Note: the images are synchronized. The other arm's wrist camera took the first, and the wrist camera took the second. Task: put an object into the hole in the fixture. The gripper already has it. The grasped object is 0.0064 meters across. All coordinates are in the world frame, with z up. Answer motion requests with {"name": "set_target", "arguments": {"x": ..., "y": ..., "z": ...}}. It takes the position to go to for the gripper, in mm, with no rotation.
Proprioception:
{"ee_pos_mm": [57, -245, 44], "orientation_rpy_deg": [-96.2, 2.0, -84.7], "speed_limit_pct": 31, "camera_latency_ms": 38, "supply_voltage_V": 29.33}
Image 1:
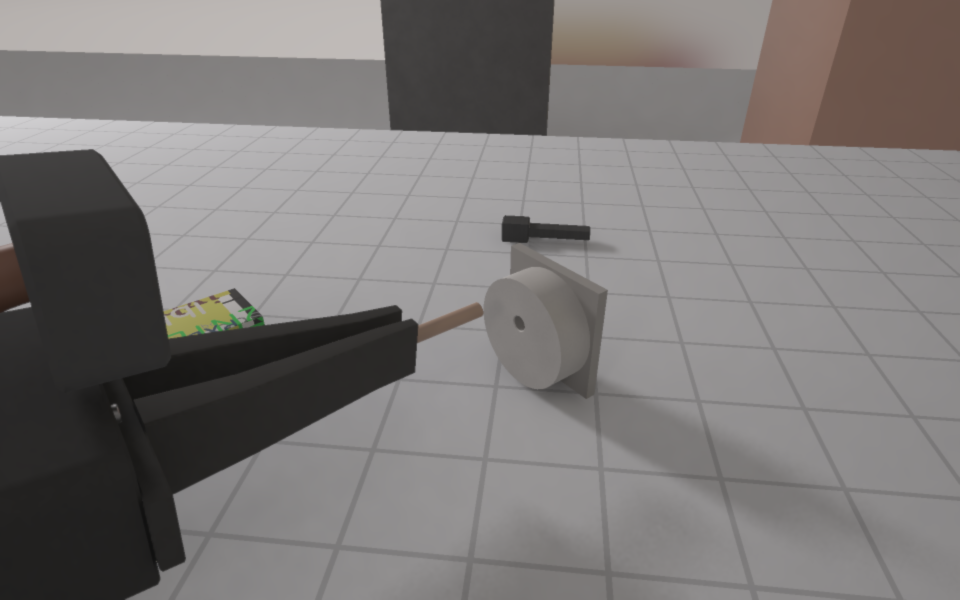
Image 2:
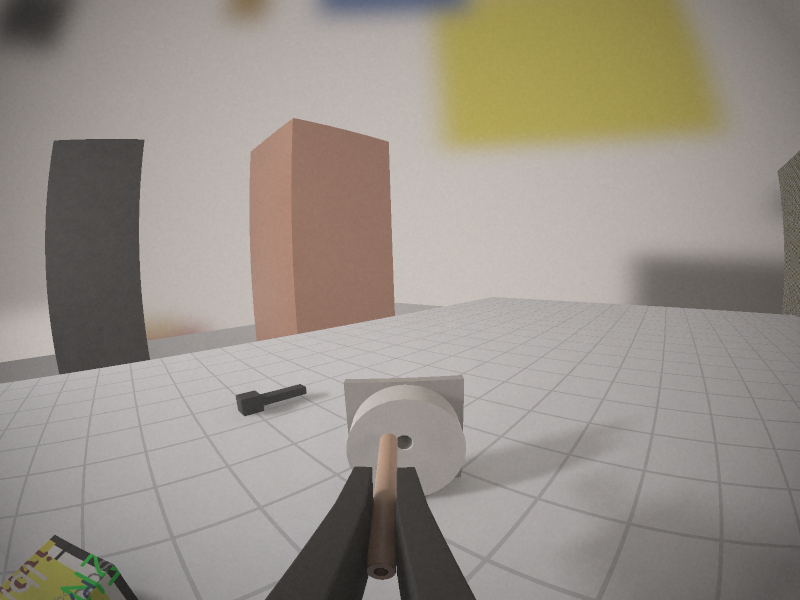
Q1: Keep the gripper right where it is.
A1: {"name": "set_target", "arguments": {"x": 57, "y": -245, "z": 44}}
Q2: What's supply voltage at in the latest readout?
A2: 29.33 V
